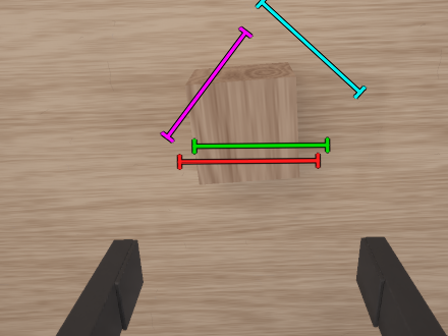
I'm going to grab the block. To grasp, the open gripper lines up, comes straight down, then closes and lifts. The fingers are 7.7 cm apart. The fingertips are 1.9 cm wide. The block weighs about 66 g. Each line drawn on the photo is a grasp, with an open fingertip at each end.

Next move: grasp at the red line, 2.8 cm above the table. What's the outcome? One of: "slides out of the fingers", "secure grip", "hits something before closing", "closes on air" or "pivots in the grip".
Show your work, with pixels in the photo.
Open fingertips: (179, 161) and (317, 160)
Way in: clear.
The fingers overlap it by 0.8 cm from their tips.
Width at the pads: 5.5 cm
Once gripped, the pads press on it head-on.
Weight: about 66 g
Center of mass: (245, 121), 2.2 cm horizontally from the middle of where it's gripped
The pads can hold that.
Answer: secure grip
